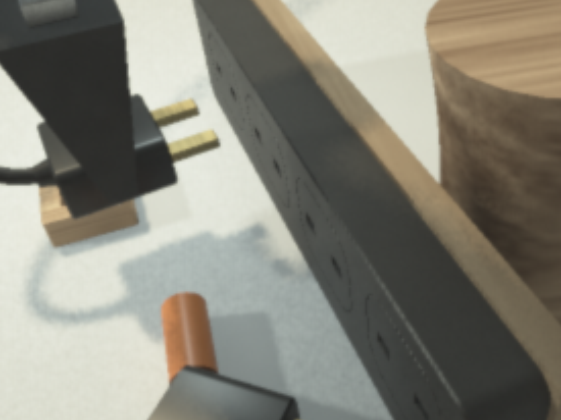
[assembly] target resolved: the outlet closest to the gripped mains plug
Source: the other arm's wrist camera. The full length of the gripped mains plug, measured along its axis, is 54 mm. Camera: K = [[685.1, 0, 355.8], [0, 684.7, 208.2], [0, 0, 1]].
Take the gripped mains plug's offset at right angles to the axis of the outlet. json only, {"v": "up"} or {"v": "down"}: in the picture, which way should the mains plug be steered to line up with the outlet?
{"v": "down"}

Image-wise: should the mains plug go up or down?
Down

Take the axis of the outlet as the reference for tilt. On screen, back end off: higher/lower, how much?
Lower, 2°

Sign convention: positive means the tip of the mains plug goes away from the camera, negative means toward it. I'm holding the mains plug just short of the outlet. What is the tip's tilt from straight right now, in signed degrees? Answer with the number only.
3

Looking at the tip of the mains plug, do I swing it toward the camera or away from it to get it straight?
Toward

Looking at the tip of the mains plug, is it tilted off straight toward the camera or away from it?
Away
